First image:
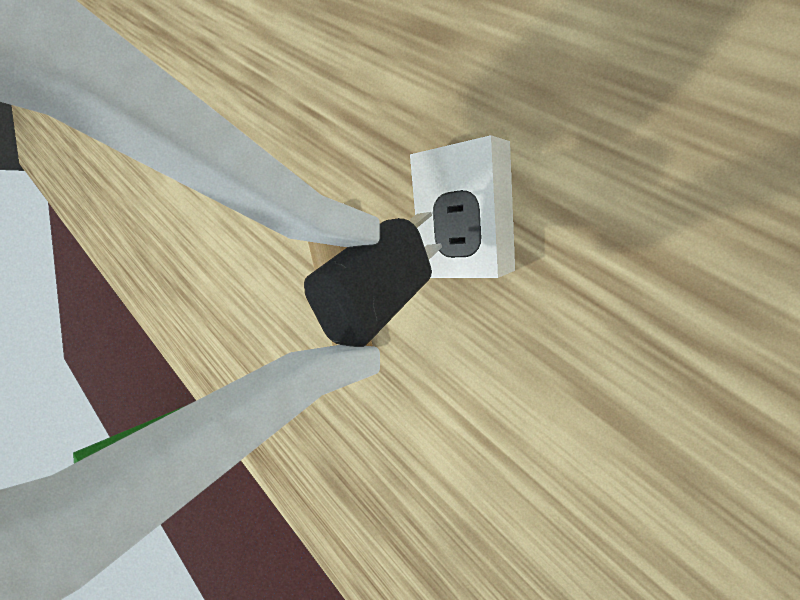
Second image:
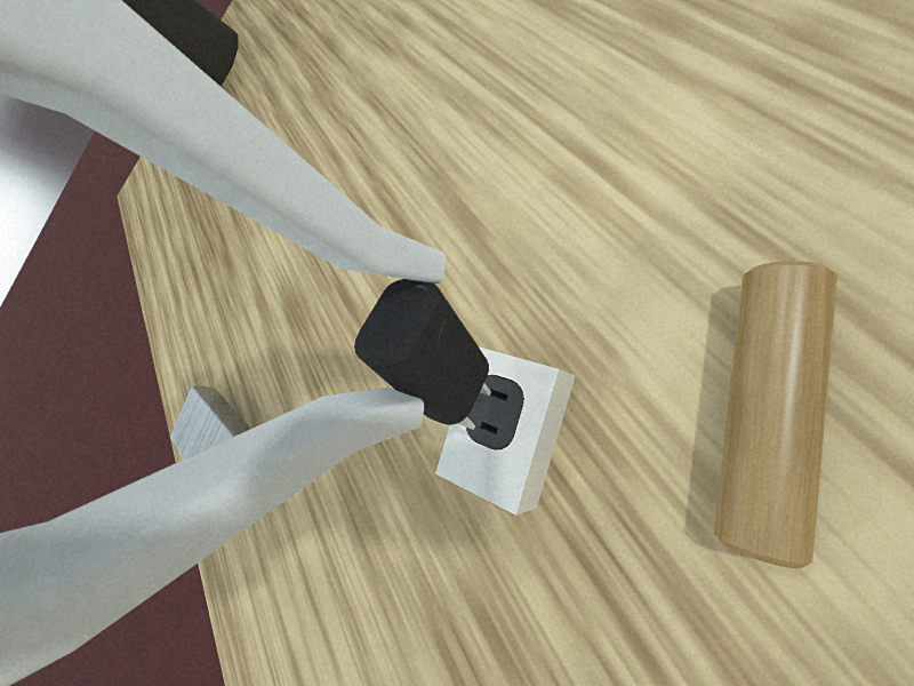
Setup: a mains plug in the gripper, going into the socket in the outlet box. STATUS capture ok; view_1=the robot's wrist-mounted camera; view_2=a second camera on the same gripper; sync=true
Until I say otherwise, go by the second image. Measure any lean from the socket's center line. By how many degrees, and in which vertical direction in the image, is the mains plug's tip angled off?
20° down

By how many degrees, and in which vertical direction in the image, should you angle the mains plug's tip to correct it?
20° up

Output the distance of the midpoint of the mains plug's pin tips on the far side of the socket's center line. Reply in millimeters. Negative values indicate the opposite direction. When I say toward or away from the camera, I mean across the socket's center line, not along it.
-1.8

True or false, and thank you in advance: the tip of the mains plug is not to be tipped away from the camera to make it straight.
True

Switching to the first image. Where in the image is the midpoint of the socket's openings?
(456, 224)

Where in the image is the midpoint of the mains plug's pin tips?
(430, 230)

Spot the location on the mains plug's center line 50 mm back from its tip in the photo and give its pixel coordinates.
(345, 303)

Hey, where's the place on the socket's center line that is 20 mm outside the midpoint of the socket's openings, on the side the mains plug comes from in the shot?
(429, 228)

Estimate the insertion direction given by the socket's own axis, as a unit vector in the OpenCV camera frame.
[0.59, -0.21, 0.78]

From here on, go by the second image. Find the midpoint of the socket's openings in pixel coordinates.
(493, 411)

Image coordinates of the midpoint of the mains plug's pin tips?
(475, 408)

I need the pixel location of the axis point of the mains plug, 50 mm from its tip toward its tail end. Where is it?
(405, 329)

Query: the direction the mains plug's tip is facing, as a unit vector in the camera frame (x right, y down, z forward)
[0.38, 0.51, 0.78]

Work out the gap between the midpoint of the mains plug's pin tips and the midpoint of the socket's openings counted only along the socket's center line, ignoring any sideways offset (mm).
17.2 mm

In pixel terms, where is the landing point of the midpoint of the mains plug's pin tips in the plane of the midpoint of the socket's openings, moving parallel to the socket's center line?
(498, 410)

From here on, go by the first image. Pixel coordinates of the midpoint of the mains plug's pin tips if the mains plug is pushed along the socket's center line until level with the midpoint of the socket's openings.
(452, 227)
